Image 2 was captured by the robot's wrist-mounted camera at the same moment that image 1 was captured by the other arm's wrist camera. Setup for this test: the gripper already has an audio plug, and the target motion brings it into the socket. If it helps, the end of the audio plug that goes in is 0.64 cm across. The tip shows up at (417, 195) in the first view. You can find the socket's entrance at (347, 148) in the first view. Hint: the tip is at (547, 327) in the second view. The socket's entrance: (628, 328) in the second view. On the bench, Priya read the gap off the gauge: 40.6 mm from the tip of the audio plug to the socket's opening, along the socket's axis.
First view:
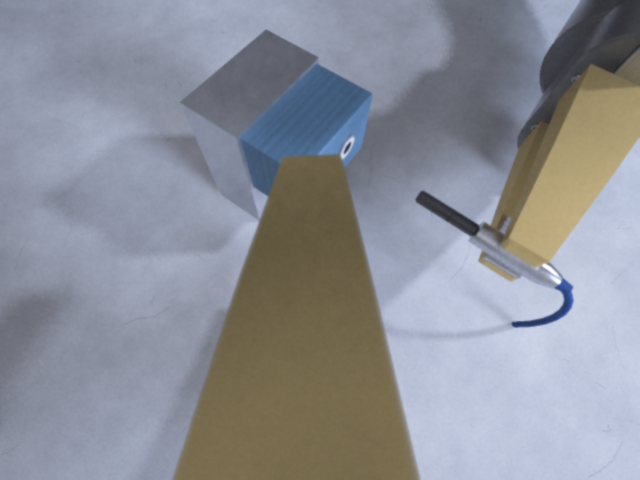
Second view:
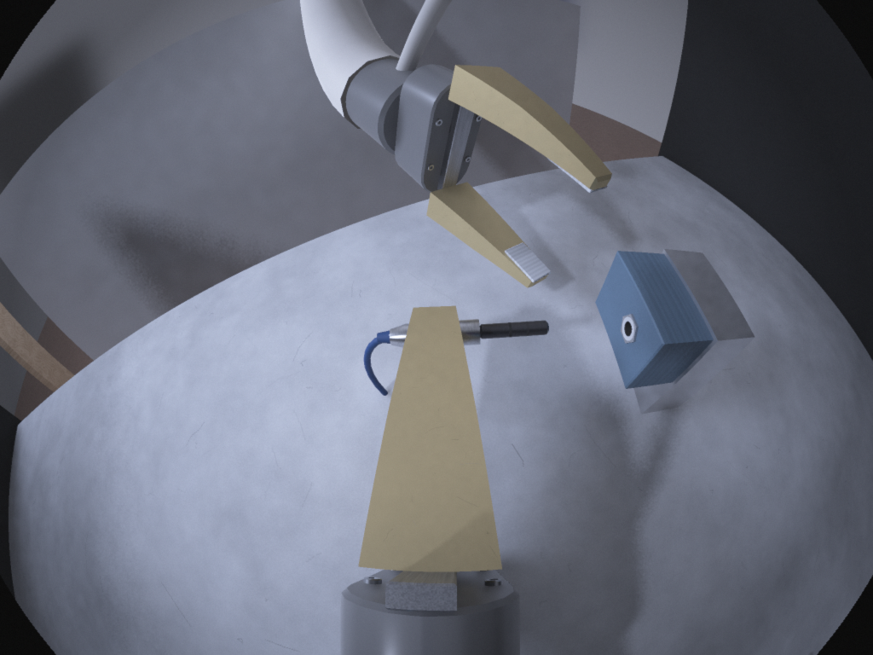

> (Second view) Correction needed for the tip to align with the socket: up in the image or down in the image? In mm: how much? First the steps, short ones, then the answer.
Tip at (547, 327), socket at (628, 328)
Gap along the axis ≈ 40.6 mm
Pushed straight in, it lands at (626, 324)
Its miss has a component of 4.7 px up in the image
Scale that way ≈ 2.15 px/mm
Offset = 4.7 / 2.15 = 2.2 mm
=> down, 2.2 mm

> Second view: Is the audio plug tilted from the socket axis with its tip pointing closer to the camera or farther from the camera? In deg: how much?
closer, 2°
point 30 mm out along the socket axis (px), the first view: (400, 179)
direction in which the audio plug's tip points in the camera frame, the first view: [-0.81, -0.56, 0.17]
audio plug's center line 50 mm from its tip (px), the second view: (432, 334)
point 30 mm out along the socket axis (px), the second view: (571, 331)
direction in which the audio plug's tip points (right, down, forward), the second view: [0.99, -0.06, -0.08]
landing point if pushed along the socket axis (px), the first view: (344, 151)
